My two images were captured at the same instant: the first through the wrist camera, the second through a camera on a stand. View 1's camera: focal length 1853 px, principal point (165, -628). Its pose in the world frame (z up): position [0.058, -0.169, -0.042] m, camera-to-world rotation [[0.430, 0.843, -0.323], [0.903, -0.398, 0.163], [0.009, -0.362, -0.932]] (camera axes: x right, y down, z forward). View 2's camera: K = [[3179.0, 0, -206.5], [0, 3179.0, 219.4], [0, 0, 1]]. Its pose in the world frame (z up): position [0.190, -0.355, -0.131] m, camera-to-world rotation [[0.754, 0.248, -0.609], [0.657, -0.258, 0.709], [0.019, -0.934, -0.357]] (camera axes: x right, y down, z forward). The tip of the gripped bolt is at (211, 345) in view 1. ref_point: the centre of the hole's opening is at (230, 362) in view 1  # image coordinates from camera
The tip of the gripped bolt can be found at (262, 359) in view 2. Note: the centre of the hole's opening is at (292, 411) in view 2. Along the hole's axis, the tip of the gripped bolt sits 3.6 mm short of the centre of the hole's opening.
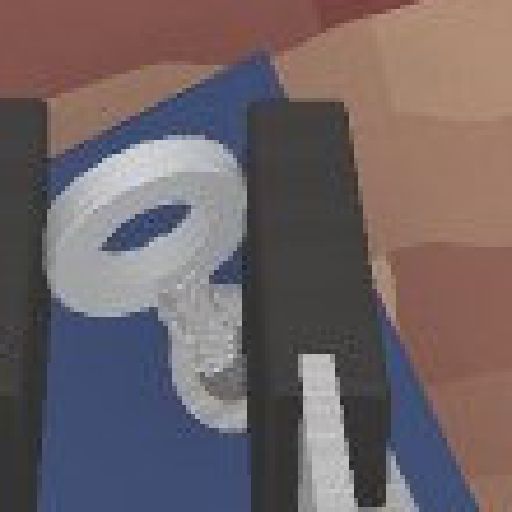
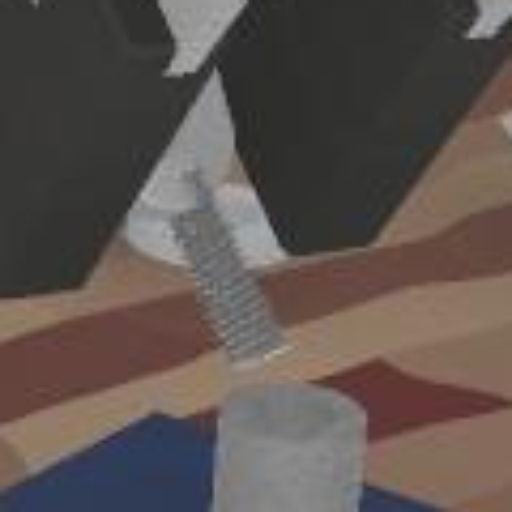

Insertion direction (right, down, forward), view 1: [-0.01, 0.36, 0.93]
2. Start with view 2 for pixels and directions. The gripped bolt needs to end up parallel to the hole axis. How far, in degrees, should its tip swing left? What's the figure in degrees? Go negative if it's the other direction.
+30
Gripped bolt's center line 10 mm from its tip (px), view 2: (202, 235)
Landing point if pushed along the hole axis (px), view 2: (258, 405)
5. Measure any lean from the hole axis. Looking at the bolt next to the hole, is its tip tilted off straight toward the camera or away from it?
Its tip is tilted off toward the camera.
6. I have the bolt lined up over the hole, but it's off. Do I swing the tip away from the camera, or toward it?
Away from the camera.
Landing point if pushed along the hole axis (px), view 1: (210, 340)
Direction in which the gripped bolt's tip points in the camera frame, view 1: [0.27, 0.76, 0.59]
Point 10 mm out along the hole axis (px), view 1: (235, 379)
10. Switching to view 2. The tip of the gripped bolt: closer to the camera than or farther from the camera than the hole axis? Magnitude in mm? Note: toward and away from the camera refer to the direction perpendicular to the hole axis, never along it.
0.5 mm farther
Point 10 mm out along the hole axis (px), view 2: (303, 283)
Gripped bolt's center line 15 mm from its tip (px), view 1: (165, 262)
